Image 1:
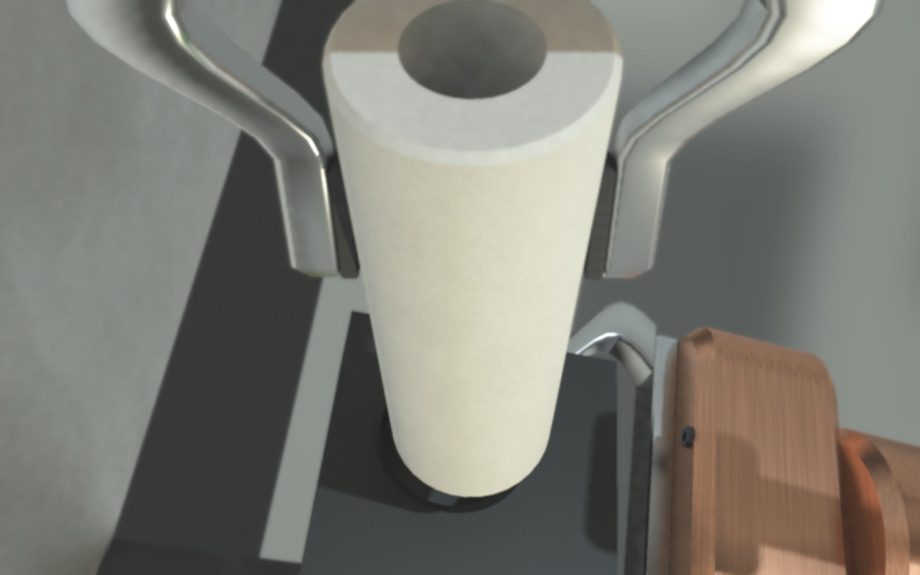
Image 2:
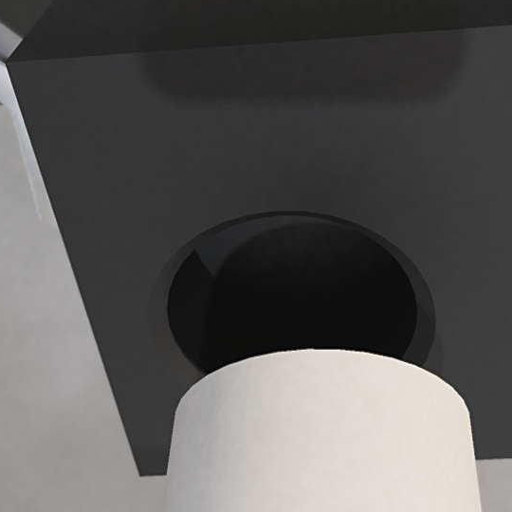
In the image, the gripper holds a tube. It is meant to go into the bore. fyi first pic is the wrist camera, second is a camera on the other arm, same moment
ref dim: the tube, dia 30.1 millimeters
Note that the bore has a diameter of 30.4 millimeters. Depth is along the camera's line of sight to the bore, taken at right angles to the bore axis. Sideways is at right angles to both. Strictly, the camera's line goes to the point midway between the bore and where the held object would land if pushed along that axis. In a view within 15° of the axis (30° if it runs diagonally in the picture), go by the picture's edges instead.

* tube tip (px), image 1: [471, 419]
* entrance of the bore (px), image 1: [454, 431]
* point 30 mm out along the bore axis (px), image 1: [488, 371]
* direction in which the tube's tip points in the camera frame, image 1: [0.01, 0.55, 0.83]
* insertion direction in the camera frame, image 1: [-0.21, 0.50, 0.84]
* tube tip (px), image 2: [322, 430]
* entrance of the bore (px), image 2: [291, 329]
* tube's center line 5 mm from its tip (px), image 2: [321, 476]
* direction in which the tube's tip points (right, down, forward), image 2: [0.01, -0.75, 0.67]
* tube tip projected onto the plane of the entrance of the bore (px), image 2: [322, 326]
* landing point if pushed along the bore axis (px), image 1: [453, 448]
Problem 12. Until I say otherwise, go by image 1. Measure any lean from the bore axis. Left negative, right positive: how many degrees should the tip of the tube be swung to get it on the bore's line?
-12°
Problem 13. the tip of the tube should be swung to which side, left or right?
left
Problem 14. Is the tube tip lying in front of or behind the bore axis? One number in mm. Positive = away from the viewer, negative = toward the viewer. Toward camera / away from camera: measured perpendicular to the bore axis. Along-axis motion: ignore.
-3.3
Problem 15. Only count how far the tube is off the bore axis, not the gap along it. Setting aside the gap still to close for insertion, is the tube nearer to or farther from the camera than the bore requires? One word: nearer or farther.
nearer
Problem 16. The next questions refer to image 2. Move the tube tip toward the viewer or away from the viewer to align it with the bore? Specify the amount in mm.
0.7 mm away
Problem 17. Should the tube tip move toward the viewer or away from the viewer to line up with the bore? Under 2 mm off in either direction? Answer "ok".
ok
